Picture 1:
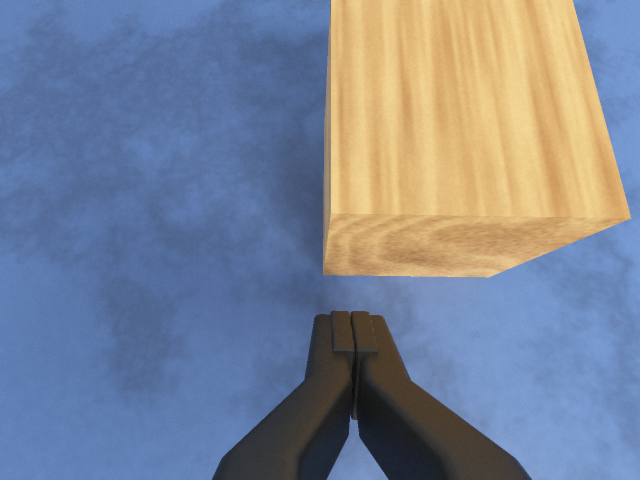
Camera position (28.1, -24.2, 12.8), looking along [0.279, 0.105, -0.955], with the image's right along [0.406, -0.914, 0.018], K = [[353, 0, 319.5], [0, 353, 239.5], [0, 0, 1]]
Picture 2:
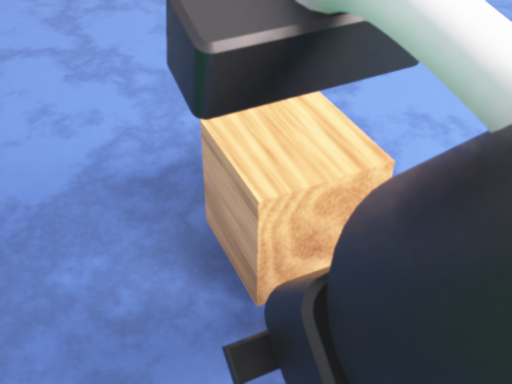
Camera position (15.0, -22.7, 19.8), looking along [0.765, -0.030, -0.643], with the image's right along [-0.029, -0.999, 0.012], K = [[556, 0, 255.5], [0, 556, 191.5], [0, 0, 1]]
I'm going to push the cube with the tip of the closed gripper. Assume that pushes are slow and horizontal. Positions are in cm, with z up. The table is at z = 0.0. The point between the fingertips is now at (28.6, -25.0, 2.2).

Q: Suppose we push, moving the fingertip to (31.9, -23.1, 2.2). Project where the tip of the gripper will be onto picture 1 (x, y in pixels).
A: (330, 220)

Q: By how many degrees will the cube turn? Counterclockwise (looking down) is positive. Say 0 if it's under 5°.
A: -21
